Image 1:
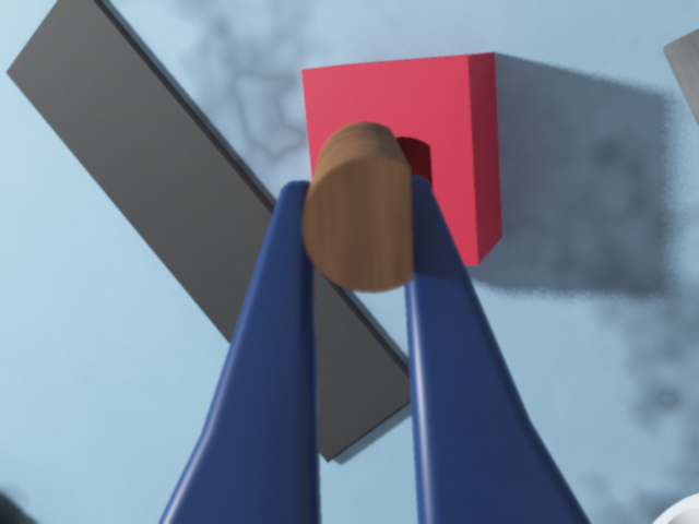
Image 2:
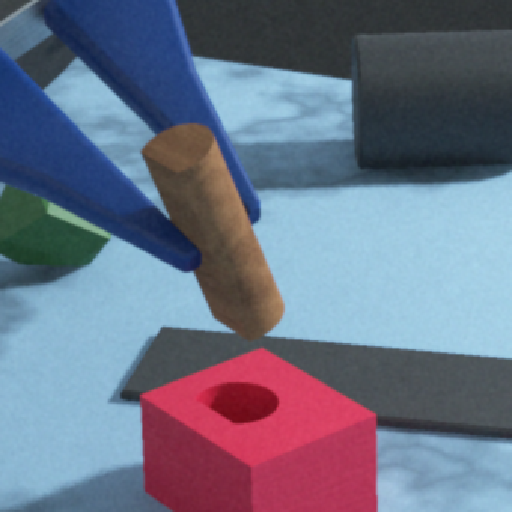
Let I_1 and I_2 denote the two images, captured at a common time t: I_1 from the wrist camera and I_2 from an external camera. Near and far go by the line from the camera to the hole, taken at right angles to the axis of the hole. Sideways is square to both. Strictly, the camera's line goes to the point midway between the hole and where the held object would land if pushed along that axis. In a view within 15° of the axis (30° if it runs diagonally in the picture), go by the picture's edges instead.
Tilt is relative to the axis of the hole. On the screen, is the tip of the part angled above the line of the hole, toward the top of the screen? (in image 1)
Yes

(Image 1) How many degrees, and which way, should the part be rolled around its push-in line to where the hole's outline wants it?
2° counterclockwise.

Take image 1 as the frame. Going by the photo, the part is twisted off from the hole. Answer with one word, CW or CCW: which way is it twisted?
CW

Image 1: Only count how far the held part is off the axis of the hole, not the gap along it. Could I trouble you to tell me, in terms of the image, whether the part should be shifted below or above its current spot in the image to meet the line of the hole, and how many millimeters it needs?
Below, 5 mm

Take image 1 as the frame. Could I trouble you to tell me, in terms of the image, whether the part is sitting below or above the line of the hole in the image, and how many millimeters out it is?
Above, 5 mm

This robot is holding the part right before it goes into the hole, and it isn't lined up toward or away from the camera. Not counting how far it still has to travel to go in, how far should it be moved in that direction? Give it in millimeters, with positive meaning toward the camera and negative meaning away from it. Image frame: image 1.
-3 mm

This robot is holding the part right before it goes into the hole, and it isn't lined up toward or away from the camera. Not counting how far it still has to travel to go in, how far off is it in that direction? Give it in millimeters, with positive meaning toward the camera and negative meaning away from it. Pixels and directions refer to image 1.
+3 mm

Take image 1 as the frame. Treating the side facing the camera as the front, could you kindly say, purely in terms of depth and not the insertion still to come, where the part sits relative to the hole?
In front of it

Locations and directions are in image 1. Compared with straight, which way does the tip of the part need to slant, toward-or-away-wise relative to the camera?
Toward the camera
